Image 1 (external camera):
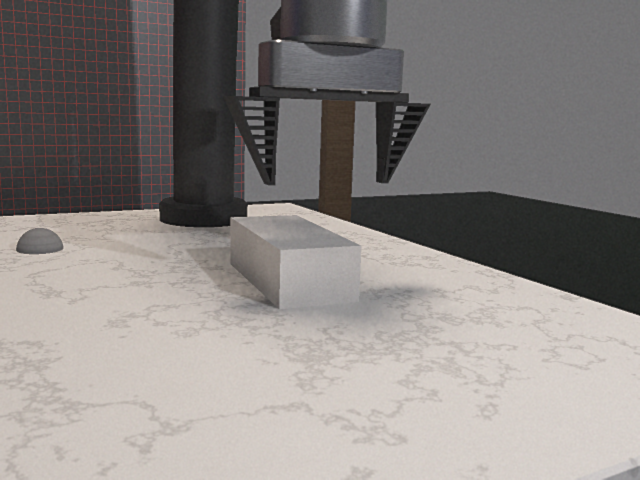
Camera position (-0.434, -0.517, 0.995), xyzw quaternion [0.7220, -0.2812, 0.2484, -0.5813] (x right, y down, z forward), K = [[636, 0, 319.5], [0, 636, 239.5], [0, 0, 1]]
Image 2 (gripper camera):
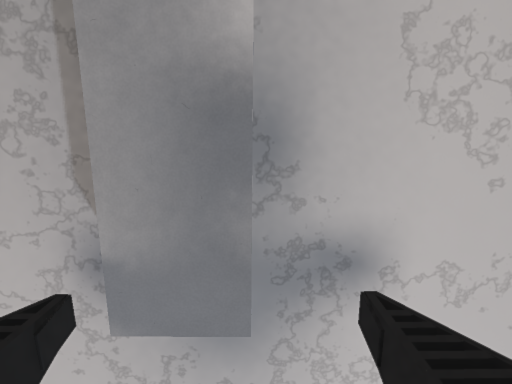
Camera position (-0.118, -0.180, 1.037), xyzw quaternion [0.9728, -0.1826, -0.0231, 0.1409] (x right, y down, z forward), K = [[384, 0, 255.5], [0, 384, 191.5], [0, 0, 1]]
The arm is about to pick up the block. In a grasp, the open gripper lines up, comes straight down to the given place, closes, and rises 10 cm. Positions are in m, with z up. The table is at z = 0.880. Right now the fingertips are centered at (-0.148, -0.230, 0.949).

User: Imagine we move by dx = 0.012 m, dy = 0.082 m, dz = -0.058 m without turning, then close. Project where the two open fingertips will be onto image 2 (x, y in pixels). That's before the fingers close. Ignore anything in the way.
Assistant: (64, 8) and (278, 6)

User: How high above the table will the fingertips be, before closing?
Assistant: 0.011 m

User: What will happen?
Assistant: It's held firmly, and lifts cleanly.
